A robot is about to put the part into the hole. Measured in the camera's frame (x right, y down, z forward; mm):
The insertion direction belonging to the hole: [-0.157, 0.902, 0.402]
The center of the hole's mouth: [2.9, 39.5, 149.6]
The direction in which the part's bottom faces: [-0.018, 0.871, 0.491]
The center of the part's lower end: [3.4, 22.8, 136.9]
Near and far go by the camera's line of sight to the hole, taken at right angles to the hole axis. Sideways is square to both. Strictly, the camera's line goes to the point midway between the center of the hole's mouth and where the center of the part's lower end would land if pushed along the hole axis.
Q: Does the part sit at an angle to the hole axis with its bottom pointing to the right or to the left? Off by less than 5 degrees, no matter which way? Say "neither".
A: right

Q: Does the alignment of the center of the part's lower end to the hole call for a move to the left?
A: no

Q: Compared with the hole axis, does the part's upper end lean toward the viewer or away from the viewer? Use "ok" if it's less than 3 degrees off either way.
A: toward

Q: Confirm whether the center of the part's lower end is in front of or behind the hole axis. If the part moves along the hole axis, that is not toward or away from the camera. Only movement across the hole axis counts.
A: in front
